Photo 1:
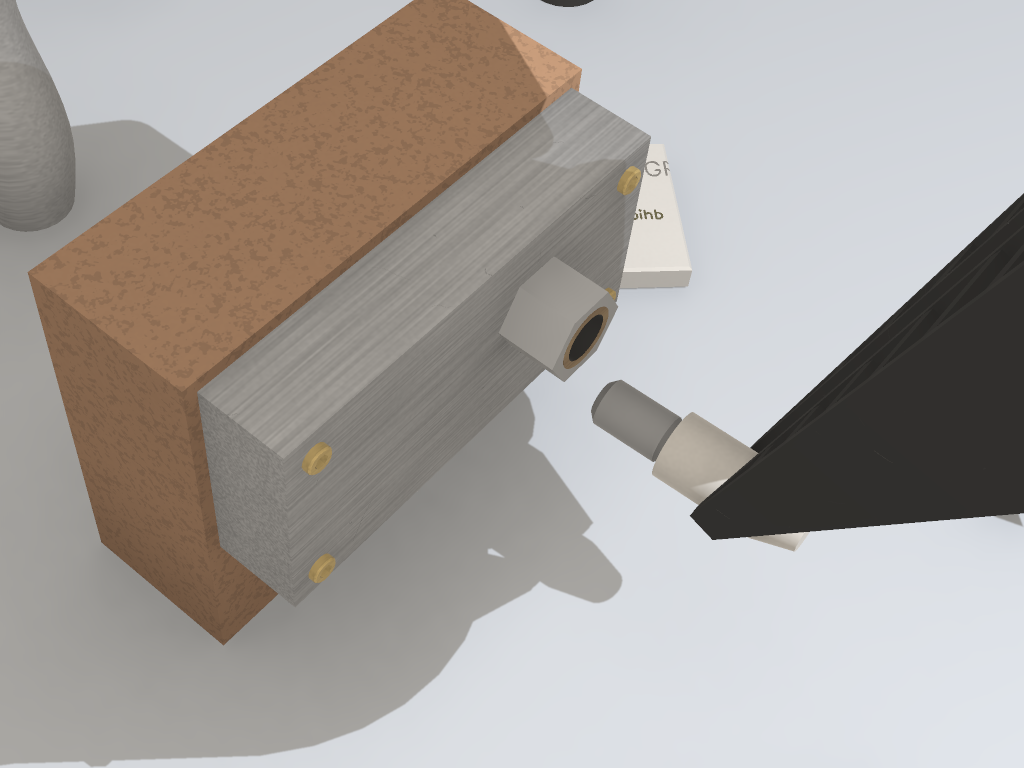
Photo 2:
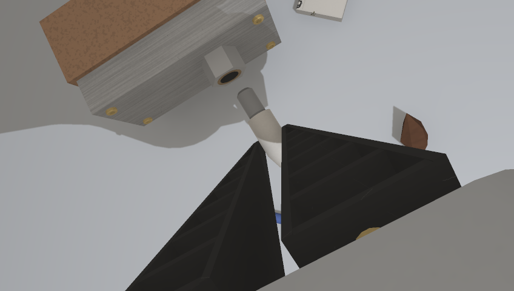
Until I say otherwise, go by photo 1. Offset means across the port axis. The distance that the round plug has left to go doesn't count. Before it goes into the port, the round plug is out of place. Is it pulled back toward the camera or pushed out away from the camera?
Pushed out
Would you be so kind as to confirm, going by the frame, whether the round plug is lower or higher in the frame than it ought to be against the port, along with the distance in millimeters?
Lower, 6 mm
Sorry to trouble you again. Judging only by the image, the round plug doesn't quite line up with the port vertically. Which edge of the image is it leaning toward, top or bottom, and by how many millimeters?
Bottom, 6 mm
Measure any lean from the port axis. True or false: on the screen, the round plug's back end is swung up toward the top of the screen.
True
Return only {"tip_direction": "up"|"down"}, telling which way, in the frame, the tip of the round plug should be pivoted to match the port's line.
{"tip_direction": "up"}
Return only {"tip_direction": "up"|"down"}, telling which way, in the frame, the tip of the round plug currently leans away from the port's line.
{"tip_direction": "down"}
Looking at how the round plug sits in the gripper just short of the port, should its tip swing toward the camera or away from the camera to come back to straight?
Its tip should swing 2° away from the camera.
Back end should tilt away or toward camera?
toward
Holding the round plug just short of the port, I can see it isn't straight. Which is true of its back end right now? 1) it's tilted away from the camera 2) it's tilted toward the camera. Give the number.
1
